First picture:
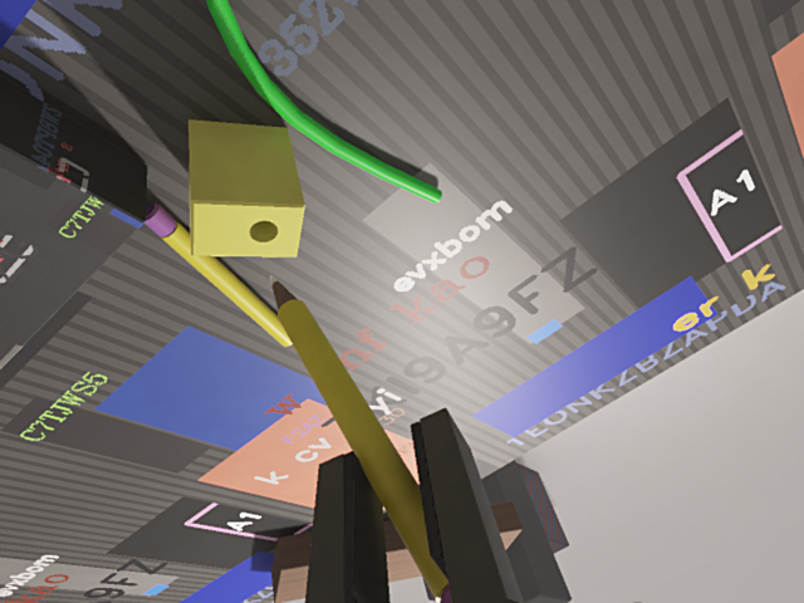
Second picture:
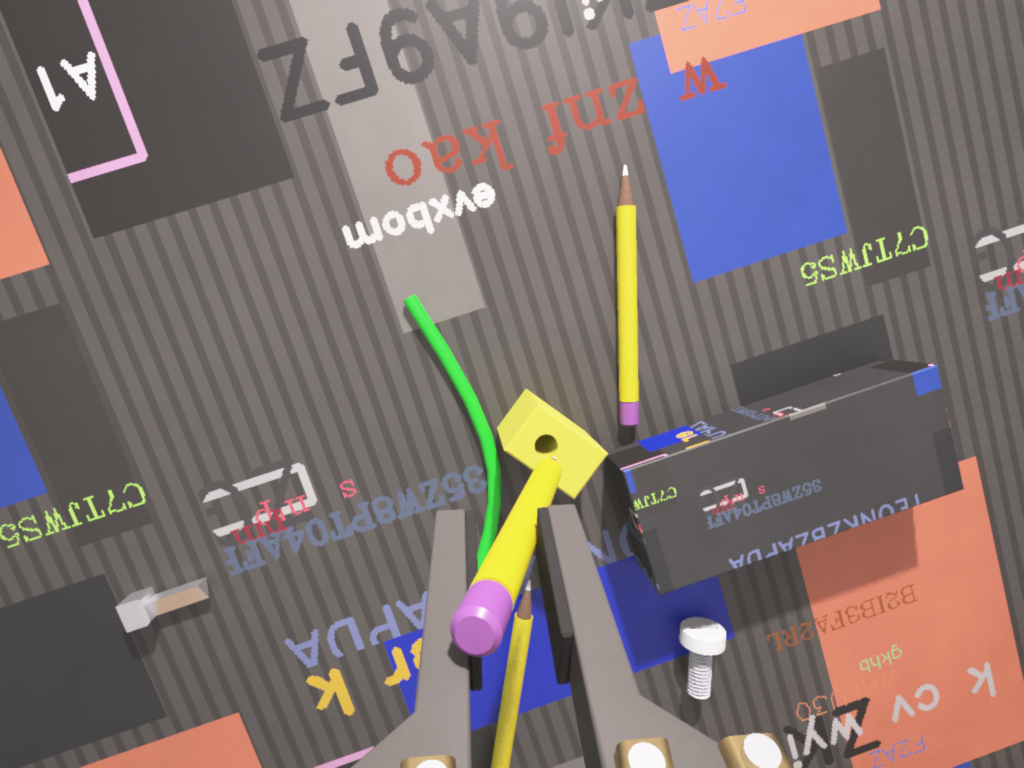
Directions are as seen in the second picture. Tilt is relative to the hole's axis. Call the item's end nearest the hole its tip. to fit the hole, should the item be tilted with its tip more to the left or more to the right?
left
